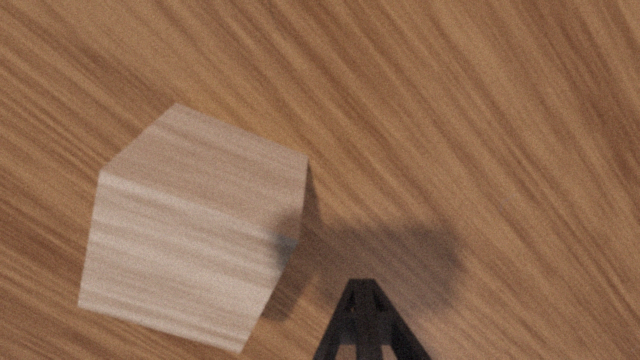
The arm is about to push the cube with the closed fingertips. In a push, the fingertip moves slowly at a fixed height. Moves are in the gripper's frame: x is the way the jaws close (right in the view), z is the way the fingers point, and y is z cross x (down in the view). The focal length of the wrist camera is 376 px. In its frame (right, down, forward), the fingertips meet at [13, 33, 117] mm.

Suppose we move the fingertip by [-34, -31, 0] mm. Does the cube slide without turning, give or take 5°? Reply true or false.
false

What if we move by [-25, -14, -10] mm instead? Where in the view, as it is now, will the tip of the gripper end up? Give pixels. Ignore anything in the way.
[275, 274]
